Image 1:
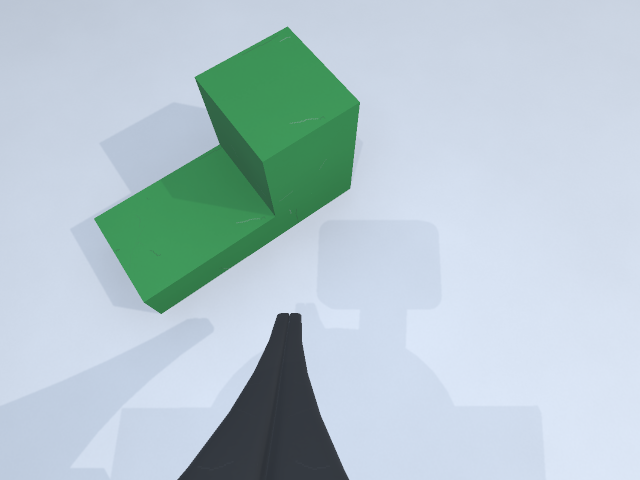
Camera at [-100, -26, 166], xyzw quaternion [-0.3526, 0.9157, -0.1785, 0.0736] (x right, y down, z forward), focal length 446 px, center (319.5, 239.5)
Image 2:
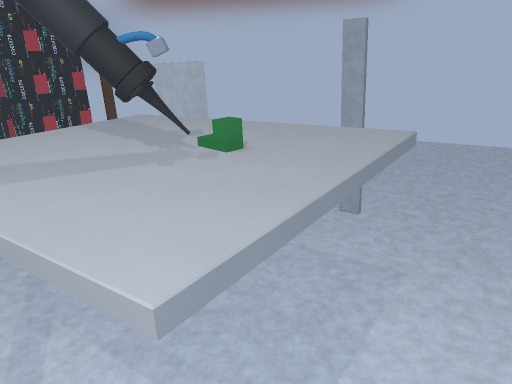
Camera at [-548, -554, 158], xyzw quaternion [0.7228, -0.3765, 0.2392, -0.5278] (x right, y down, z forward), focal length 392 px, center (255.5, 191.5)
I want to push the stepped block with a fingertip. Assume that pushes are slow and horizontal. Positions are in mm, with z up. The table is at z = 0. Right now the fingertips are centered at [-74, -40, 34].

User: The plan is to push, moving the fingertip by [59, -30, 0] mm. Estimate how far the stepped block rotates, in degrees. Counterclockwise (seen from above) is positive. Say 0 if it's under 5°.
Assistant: 0

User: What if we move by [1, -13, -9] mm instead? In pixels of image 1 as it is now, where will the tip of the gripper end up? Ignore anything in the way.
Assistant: [316, 294]

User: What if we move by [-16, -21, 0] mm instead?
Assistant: [377, 302]

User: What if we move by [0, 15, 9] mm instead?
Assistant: [249, 352]
